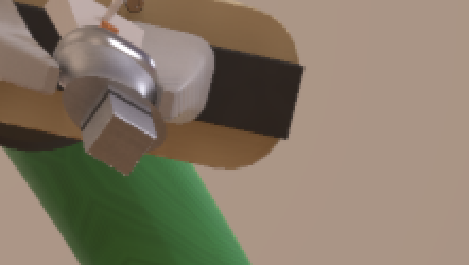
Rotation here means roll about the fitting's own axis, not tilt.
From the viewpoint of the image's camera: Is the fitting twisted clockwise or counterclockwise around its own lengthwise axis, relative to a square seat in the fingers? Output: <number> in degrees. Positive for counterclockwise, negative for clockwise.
-19
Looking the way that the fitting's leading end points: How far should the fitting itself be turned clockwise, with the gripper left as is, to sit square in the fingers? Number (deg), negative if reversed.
19
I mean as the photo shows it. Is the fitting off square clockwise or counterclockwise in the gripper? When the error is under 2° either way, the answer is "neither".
clockwise
